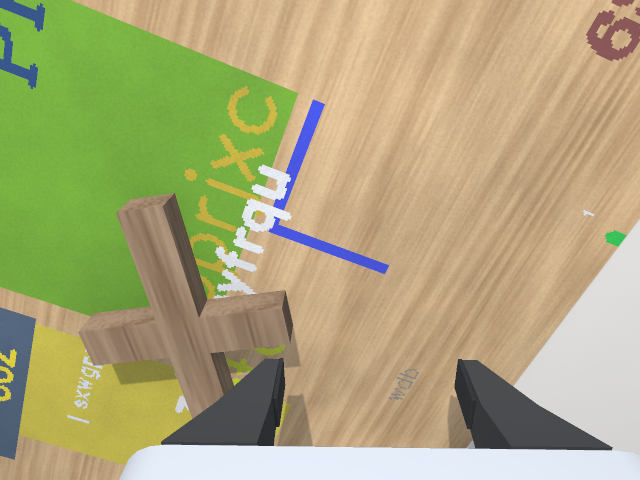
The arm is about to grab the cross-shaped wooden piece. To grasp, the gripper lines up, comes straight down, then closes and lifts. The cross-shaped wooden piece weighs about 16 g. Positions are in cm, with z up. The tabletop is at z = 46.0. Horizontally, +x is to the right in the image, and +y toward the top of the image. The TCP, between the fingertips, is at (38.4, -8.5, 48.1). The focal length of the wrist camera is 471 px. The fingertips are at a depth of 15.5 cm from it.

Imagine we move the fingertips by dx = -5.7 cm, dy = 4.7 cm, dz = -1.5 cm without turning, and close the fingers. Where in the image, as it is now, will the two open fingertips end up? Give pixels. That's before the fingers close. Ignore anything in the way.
(105, 220) and (279, 219)

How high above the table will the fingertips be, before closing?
0.5 cm

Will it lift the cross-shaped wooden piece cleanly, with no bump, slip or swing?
Yes.

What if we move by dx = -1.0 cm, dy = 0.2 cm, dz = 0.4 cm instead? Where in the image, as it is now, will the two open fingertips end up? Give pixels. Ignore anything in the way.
(251, 374) and (426, 375)
